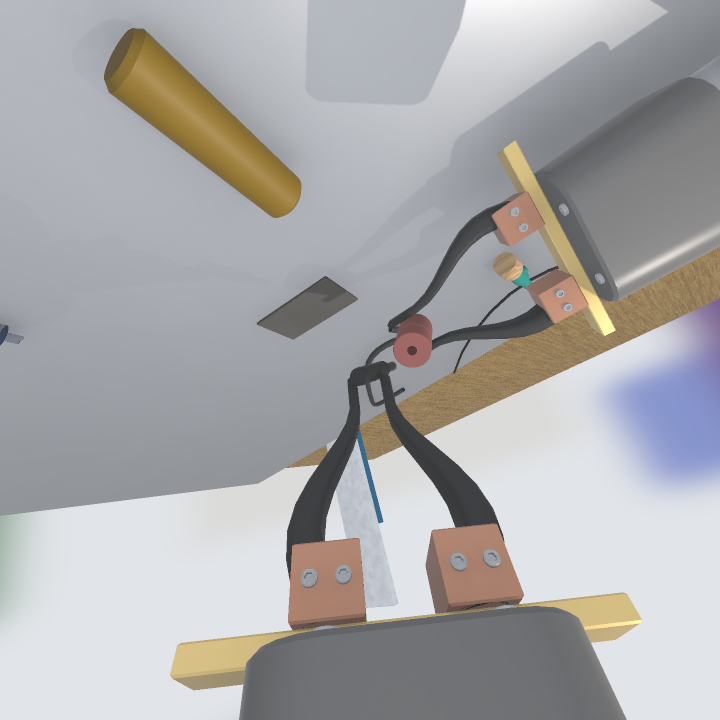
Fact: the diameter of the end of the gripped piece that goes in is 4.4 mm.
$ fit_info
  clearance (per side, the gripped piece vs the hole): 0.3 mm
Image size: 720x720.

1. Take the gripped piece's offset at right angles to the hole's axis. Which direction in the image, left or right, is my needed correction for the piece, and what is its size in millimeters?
Right, 7.6 mm

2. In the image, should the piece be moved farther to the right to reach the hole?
Yes

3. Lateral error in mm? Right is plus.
-7.6 mm

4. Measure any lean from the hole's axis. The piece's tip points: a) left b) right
b

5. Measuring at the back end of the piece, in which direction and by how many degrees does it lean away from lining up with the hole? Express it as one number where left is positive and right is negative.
+21°

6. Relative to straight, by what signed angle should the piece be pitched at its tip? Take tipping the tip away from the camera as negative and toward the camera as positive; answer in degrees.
+12°

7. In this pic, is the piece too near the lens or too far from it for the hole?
Too far
